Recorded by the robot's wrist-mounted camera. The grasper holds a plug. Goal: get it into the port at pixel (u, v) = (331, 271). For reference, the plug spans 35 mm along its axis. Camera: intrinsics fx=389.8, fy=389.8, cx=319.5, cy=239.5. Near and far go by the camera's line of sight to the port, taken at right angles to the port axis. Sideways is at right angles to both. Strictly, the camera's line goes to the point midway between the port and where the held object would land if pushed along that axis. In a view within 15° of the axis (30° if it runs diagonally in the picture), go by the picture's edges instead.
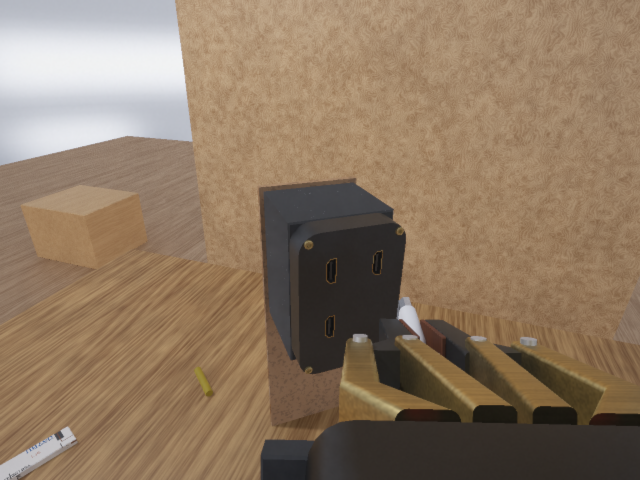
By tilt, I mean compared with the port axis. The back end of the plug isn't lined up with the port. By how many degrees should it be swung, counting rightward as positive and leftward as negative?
+18°
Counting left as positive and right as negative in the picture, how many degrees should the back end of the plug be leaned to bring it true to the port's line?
-18°
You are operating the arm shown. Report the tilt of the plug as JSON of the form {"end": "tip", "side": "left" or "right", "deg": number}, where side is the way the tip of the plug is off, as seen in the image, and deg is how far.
{"end": "tip", "side": "right", "deg": 18}
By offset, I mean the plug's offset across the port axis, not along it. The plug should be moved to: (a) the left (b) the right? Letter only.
a
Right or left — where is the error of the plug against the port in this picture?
Right
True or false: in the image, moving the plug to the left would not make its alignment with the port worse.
True
